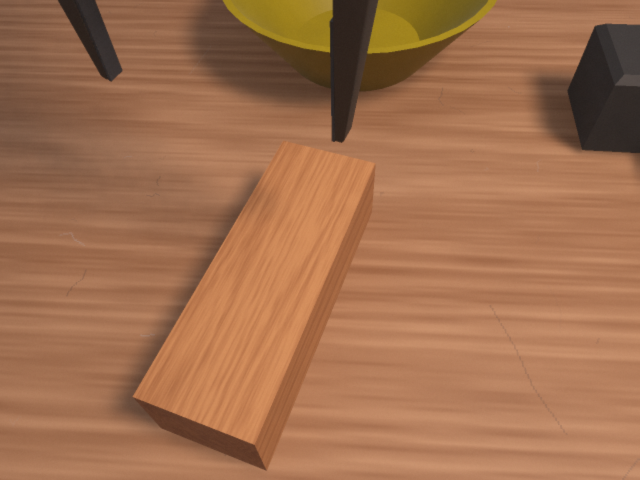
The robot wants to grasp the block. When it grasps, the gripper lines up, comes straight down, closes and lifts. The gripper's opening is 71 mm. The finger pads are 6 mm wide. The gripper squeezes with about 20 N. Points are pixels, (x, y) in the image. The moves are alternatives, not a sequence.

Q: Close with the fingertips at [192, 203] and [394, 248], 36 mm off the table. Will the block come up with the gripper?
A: No.

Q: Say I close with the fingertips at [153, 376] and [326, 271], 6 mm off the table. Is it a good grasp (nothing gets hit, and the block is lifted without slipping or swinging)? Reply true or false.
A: false

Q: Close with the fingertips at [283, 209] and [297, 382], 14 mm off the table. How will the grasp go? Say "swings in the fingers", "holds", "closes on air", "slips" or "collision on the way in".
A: collision on the way in
